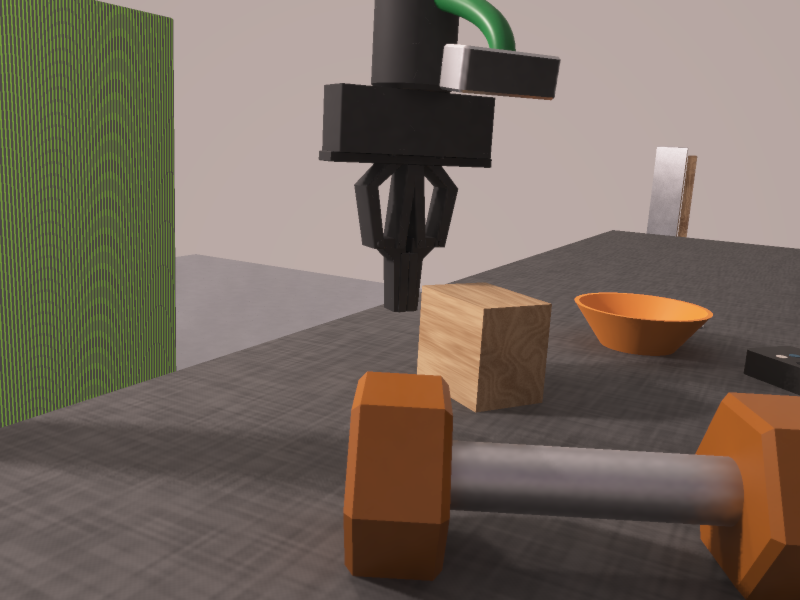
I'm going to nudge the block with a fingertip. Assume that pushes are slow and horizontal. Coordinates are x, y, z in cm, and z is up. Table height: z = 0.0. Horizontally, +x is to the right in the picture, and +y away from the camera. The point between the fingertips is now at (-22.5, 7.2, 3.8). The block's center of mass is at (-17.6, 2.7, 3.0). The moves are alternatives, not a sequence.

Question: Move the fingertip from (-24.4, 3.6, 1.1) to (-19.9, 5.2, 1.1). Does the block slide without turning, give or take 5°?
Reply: No

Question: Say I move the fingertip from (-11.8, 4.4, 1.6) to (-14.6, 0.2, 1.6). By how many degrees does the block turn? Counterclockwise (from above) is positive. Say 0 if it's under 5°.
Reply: -42

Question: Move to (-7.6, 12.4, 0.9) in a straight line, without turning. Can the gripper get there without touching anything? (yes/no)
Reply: no
